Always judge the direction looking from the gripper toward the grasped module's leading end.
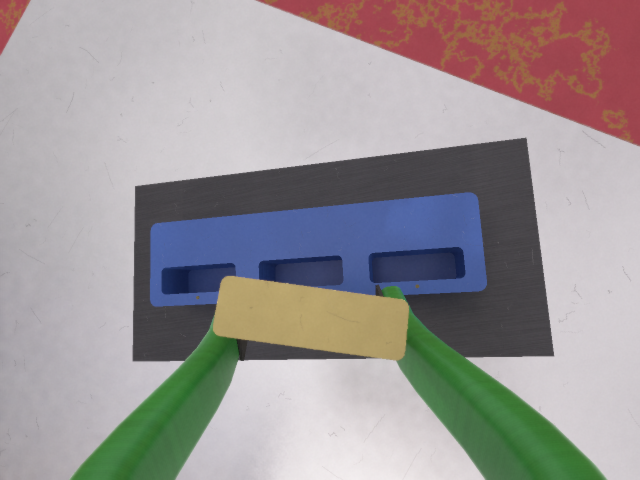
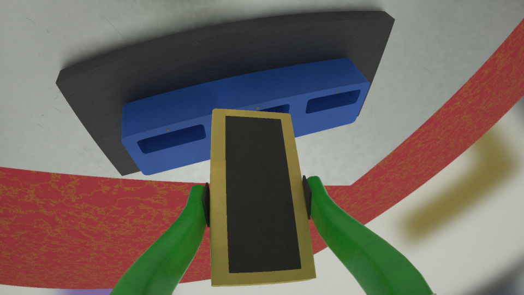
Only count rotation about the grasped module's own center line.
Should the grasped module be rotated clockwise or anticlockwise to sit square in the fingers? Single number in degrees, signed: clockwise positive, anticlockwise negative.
-12.2
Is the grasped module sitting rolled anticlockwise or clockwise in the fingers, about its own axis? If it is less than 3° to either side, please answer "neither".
clockwise
